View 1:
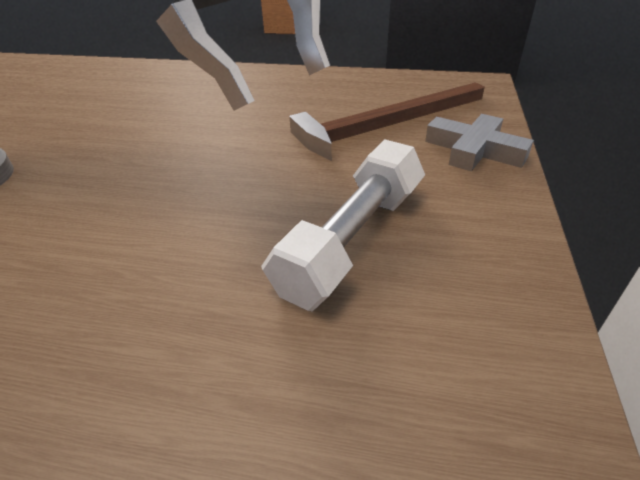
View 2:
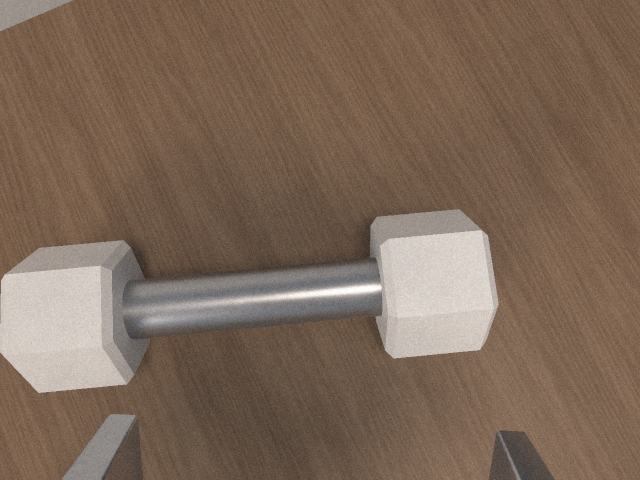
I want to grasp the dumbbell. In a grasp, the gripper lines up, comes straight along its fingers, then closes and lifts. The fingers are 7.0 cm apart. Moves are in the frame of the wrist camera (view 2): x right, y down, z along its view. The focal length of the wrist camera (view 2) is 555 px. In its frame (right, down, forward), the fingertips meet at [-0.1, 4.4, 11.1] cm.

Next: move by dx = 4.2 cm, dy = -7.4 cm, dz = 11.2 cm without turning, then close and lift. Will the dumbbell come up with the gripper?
No
